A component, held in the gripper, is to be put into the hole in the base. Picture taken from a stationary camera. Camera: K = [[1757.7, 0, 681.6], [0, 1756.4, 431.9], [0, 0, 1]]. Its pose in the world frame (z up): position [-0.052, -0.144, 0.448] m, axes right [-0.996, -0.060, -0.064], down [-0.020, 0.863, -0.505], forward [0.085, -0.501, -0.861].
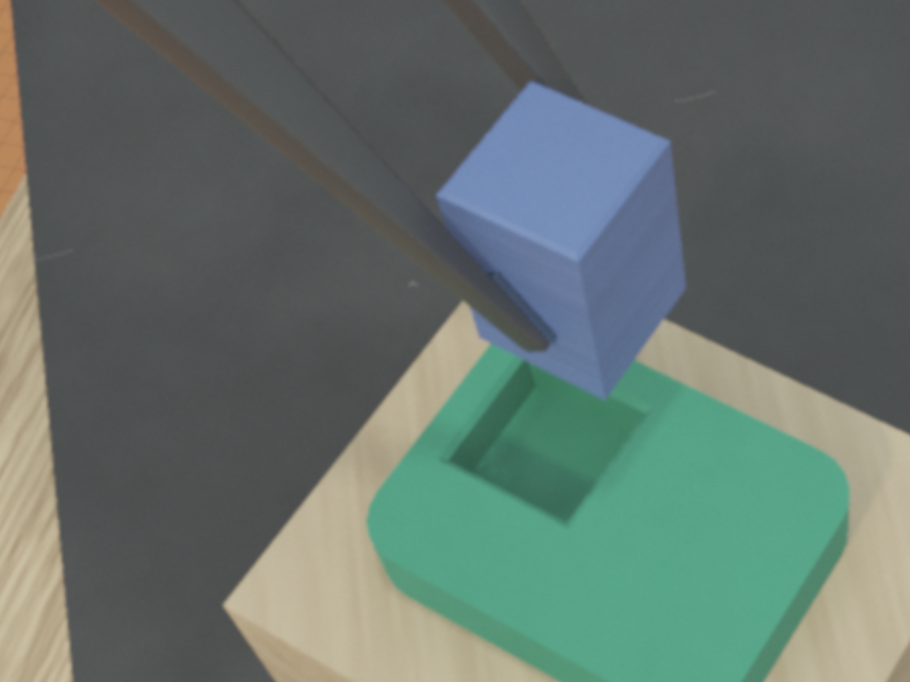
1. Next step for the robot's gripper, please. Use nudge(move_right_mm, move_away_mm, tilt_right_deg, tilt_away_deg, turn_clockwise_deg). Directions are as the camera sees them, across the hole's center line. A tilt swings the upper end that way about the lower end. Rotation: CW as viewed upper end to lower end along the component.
nudge(-12.9, -3.1, 0, 0, 0)
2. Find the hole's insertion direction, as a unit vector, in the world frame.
[0.00, 0.00, -1.00]
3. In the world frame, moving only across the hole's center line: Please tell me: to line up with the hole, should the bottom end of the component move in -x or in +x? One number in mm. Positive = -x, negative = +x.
-12
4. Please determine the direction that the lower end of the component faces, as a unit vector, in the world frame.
[0.00, 0.00, -1.00]
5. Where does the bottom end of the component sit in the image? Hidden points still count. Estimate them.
[583, 315]
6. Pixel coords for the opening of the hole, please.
[545, 433]
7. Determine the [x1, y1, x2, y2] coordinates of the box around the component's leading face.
[485, 238, 679, 397]
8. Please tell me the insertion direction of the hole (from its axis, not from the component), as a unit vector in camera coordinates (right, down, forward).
[0.06, 0.50, 0.86]
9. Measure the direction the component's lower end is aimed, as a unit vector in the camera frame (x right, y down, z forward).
[0.06, 0.50, 0.86]
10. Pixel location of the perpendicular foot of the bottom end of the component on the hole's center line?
[522, 342]
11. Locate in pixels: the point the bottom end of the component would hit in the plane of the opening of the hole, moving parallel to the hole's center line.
[601, 407]
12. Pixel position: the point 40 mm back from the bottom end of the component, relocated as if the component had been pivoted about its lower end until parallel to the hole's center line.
[558, 190]
